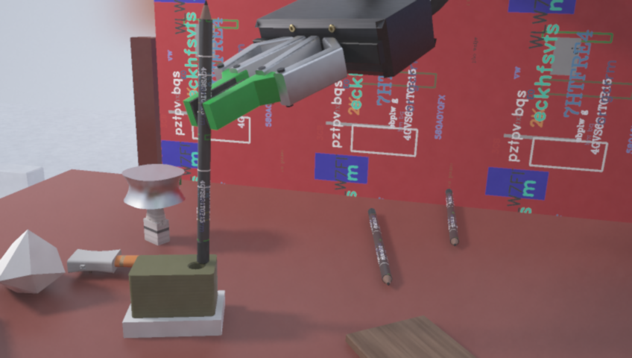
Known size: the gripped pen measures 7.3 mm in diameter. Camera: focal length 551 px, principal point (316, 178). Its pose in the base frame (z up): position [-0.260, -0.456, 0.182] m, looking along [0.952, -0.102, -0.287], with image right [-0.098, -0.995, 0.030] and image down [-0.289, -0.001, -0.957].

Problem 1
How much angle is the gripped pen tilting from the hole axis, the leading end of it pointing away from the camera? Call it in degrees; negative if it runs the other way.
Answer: 1
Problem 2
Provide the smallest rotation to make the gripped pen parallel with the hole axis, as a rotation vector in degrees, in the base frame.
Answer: [-2, 0, 0]
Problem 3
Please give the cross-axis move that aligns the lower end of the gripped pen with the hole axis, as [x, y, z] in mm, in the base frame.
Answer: [-3.5, 3.4, 0.0]
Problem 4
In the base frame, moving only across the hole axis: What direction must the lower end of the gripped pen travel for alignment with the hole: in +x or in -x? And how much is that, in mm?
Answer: -x, 3.5 mm
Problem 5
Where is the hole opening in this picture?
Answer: (196, 265)
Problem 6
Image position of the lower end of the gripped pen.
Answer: (203, 262)
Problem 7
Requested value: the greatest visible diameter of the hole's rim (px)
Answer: 16 px
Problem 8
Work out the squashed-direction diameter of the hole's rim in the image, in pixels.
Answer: 7 px
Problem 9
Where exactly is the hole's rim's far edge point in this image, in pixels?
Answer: (196, 262)
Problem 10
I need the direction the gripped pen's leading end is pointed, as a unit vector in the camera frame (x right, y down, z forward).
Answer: [-0.07, 0.96, 0.29]
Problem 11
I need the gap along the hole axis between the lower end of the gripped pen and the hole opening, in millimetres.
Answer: 0.3 mm
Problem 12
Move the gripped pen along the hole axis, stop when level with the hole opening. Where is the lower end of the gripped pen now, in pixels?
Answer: (203, 262)
